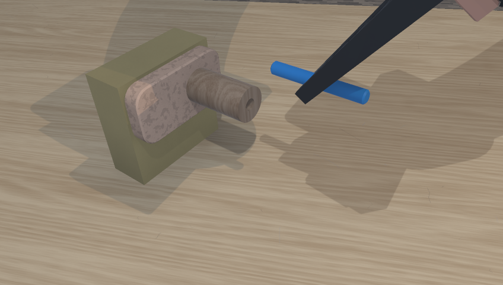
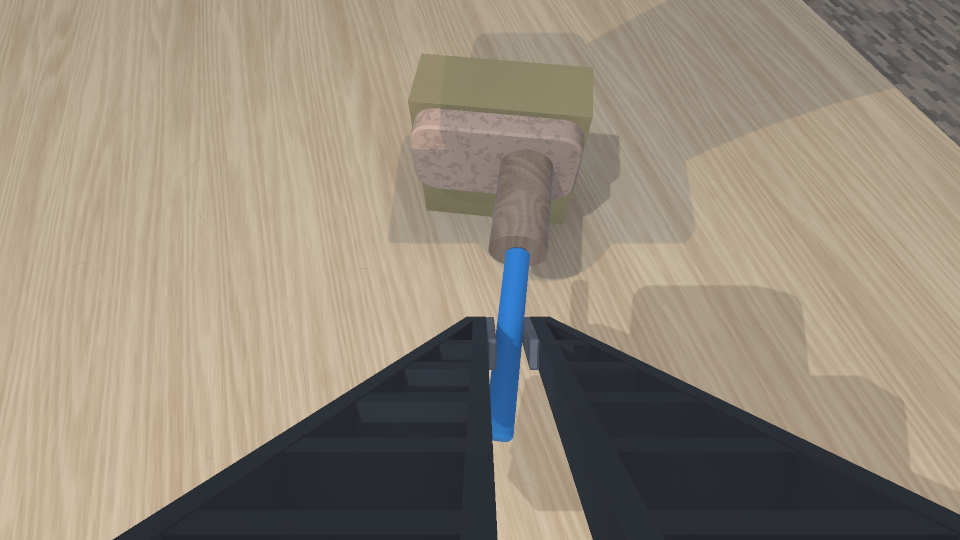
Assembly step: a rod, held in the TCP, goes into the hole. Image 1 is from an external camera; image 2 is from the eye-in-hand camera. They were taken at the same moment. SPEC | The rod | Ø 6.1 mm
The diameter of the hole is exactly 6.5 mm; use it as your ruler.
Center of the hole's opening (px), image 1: (250, 104)
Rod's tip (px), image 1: (273, 67)
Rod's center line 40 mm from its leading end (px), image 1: (355, 93)
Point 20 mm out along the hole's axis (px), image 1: (283, 117)
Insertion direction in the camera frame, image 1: [-0.79, -0.34, 0.51]
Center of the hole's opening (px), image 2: (517, 252)
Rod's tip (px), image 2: (517, 252)
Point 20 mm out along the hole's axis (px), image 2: (511, 310)
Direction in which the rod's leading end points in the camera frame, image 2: [0.13, -0.87, 0.48]
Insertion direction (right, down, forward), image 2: [0.13, -0.87, 0.48]
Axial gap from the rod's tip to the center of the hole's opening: 15.5 mm
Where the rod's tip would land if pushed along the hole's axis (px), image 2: (523, 202)
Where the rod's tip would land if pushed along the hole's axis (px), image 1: (246, 58)

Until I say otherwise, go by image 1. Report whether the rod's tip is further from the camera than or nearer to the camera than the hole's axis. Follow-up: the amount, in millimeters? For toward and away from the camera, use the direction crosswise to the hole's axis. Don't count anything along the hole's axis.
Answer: Nearer, 16.1 mm

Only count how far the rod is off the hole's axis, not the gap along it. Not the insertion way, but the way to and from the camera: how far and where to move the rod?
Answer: 16.1 mm farther from the camera

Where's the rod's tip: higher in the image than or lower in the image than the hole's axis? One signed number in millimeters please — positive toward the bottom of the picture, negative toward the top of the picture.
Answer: -19.8

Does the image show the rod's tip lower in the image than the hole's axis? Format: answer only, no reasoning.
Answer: No

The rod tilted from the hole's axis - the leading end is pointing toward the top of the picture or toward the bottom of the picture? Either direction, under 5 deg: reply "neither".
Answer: neither

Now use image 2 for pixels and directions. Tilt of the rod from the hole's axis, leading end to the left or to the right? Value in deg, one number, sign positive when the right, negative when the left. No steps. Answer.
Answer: 0
